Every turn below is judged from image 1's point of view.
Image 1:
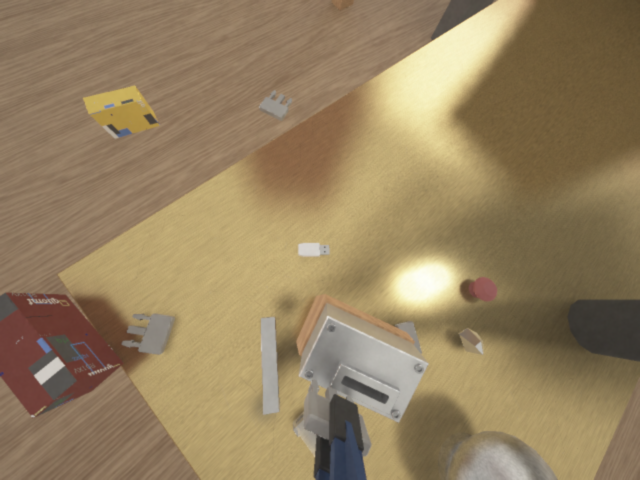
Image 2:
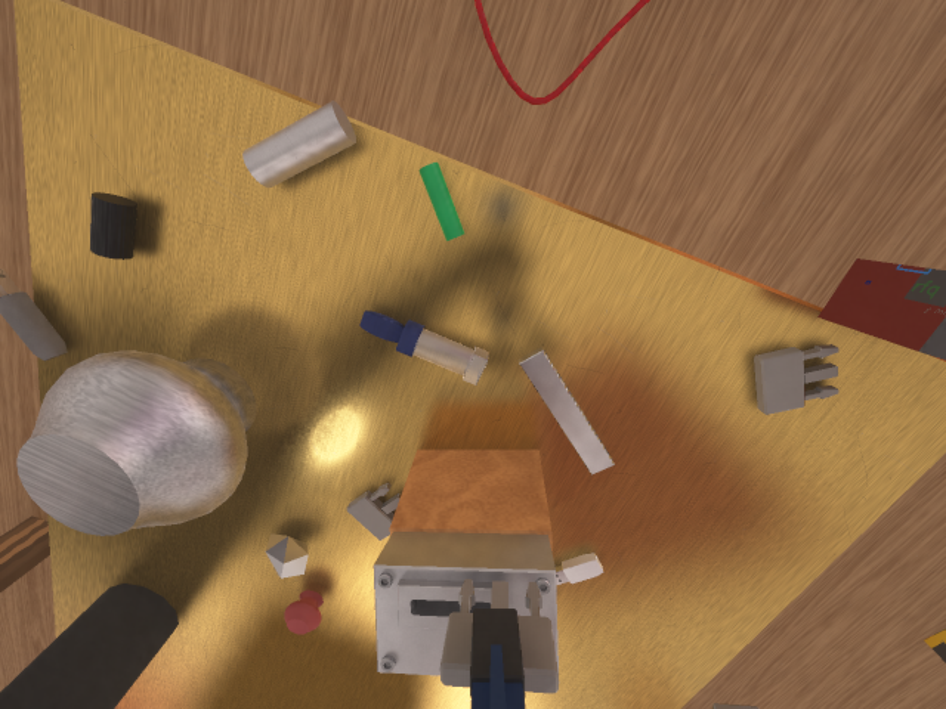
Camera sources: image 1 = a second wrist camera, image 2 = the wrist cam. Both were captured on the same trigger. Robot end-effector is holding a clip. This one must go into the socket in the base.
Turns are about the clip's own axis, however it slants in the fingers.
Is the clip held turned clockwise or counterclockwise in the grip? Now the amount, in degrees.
0°
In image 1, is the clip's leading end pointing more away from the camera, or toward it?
Away
